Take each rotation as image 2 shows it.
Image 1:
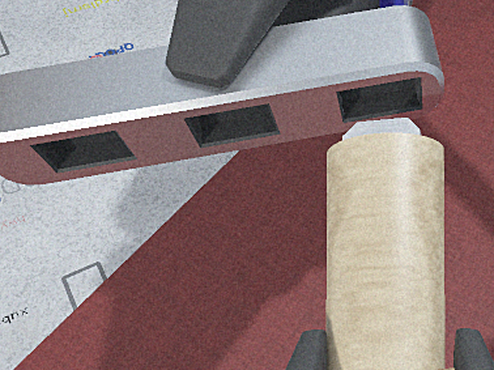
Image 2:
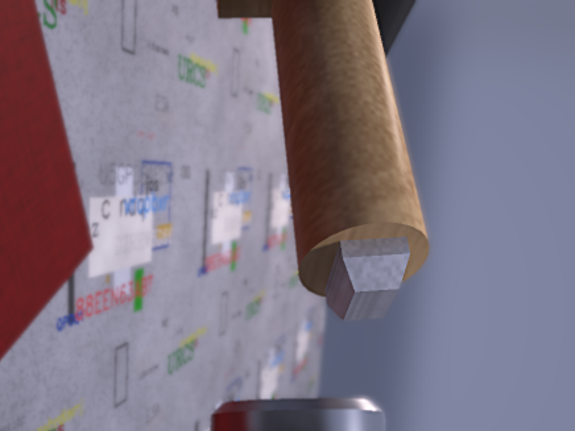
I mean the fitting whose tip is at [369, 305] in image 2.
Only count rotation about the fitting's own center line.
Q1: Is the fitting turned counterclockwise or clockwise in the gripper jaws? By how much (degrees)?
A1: clockwise, 9.5 degrees
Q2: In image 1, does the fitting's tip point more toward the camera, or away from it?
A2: away
